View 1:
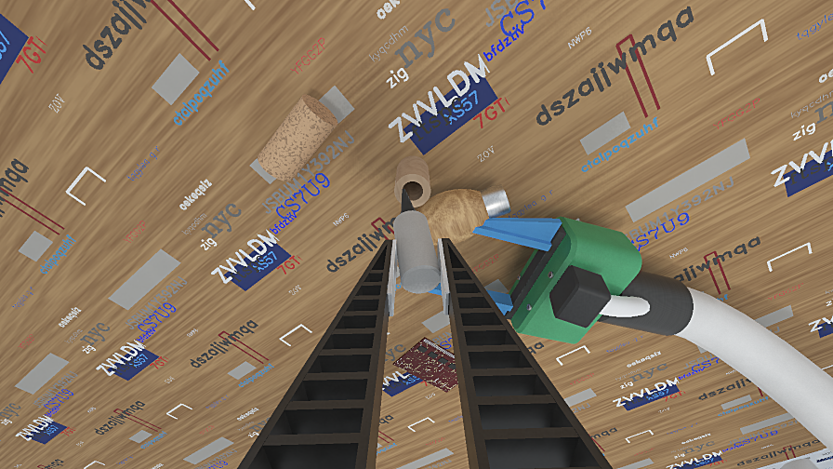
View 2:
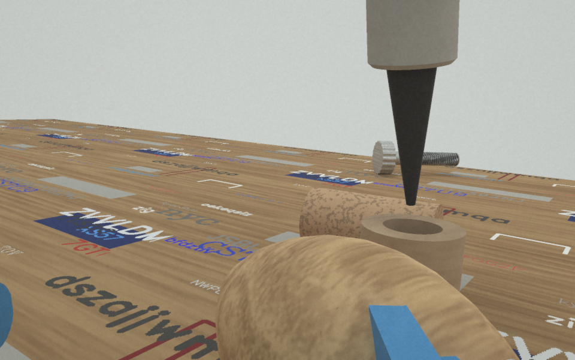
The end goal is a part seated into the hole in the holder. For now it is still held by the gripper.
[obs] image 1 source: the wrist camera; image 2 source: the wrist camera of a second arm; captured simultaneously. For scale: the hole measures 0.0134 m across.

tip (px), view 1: (403, 190)
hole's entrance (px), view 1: (412, 191)
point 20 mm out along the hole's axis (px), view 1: (412, 205)
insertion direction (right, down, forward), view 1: [-0.01, -0.51, 0.86]
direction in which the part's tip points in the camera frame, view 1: [-0.14, -0.64, 0.75]
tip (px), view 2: (410, 204)
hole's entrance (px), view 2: (412, 226)
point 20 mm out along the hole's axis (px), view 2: (420, 139)
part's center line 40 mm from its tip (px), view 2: (411, 30)
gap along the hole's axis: 3.8 mm
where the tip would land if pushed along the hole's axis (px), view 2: (409, 219)
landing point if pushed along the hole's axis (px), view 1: (403, 187)
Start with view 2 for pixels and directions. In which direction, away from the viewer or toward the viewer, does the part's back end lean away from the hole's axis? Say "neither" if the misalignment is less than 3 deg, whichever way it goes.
toward
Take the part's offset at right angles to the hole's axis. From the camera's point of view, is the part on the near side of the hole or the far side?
The far side.
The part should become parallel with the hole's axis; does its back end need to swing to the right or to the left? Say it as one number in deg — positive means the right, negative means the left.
4
